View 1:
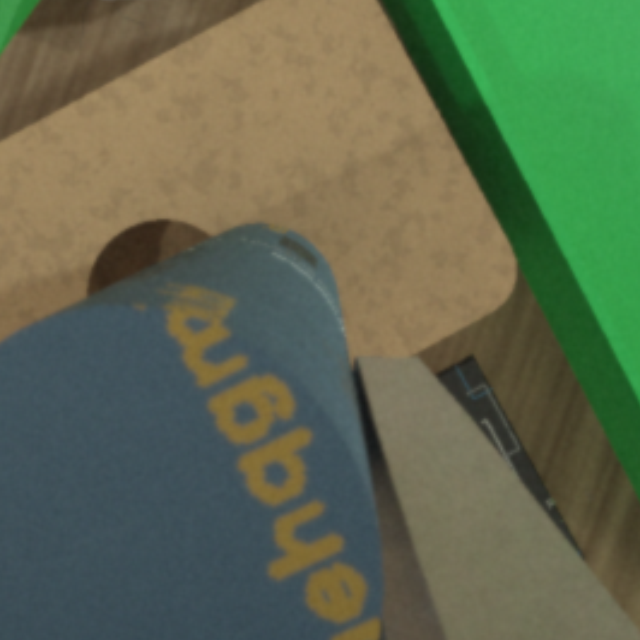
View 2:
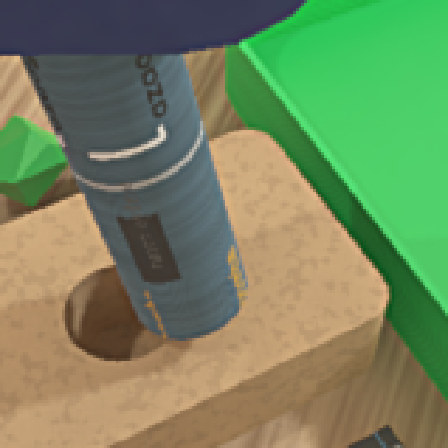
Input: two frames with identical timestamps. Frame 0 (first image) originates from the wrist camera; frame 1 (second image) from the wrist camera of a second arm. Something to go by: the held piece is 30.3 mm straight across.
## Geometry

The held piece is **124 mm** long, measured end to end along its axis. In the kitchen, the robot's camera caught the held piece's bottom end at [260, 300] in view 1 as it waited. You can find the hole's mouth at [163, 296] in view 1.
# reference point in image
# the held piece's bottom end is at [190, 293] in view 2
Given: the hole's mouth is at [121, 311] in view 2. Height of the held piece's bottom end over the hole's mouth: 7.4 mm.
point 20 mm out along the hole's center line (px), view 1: [164, 317]
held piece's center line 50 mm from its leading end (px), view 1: [237, 345]
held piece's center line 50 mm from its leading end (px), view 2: [139, 152]
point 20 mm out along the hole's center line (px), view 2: [113, 267]
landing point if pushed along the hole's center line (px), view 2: [192, 308]
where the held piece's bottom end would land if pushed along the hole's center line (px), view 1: [256, 293]
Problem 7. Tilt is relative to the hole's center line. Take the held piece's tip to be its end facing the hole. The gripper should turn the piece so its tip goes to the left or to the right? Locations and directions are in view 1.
So the tip goes to the left.
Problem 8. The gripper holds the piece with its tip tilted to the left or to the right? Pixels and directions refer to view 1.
The tip is tilted to the right.
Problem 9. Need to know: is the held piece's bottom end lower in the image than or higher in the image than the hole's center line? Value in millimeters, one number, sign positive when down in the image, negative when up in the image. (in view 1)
-1
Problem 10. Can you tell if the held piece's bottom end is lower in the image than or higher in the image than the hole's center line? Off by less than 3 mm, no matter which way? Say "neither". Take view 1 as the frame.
neither
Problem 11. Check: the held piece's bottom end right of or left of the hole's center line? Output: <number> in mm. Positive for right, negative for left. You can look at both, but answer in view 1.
+19
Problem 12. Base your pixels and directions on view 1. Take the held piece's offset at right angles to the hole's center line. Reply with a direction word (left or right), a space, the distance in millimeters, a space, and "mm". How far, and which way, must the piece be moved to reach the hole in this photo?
left 19 mm
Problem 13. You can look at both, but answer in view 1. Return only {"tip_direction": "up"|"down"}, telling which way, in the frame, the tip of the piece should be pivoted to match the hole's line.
{"tip_direction": "up"}
